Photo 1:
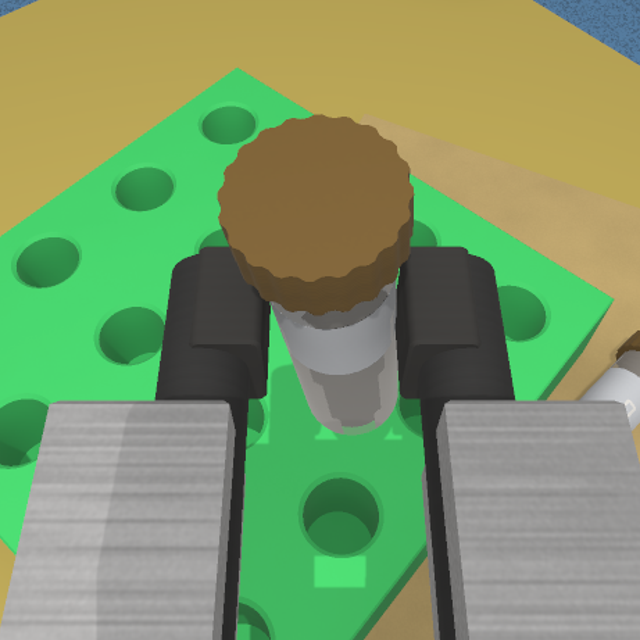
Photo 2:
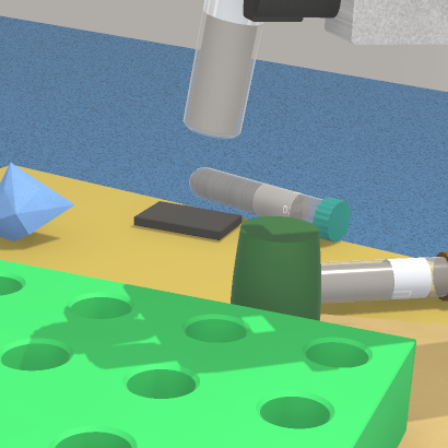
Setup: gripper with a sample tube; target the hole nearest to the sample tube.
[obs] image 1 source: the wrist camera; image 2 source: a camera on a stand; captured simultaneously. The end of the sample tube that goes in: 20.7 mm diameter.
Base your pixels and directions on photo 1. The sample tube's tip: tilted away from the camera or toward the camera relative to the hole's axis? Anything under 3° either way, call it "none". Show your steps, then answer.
If it were straight, the sample tube would be seen about 26° from end-on
It's seen about 19° from end-on
Its upper end leans 26 - 19 = 7° toward the camera, so its tip points away from the camera
Answer: away
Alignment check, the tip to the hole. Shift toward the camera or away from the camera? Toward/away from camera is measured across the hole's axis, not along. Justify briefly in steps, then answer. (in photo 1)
Photo 1: tip at (352, 391), hole at (341, 513)
Photo 2: tip at (211, 129), hole at (216, 328)
Let g be the gap along the axis, d the offset away from photo 1's camera, and s the offset to the right in photo 1
s ≈ 0.3 mm
In photo 1 it looks 26.6 mm out along the axis: 0.29 g + 0.96 d = 26.6
In photo 2 it looks 70.8 mm out along the axis: 0.91 g - 0.1 d + 0.4 s = 70.8
Solving: g = 78.1 mm, d = 4.1 mm
Answer: toward
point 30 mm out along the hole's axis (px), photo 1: (343, 480)
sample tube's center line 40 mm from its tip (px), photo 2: (233, 17)
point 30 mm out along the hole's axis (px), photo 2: (218, 255)
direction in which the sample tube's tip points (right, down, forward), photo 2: [-0.23, 0.87, 0.43]
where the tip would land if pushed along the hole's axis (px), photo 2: (205, 328)
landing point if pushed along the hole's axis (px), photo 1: (342, 501)
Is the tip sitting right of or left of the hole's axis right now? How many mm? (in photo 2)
left, 3.9 mm
